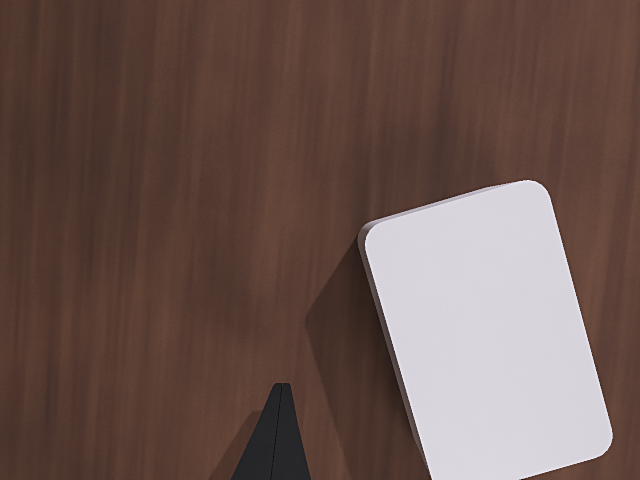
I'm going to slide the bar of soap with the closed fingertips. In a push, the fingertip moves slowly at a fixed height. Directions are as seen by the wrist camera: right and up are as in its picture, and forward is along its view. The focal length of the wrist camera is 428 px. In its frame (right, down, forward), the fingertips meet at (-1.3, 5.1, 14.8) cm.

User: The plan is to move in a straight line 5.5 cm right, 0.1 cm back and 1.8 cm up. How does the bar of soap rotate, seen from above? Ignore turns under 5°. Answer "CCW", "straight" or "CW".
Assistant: straight

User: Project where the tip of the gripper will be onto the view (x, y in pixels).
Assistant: (443, 335)

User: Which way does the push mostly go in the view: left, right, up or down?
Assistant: right

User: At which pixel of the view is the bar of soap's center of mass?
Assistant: (474, 330)

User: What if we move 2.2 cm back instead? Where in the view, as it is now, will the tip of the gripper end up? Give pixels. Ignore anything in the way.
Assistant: (276, 413)

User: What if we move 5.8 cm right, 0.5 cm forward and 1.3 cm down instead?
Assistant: (446, 417)
